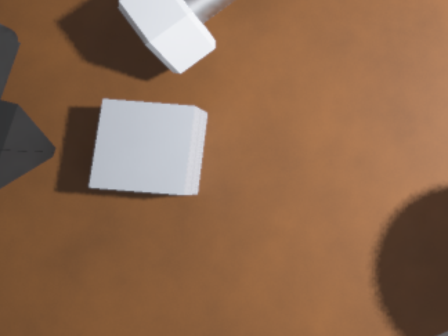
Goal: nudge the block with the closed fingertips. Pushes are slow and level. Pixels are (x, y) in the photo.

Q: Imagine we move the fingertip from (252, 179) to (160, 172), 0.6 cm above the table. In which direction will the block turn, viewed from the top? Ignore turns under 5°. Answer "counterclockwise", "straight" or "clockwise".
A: clockwise
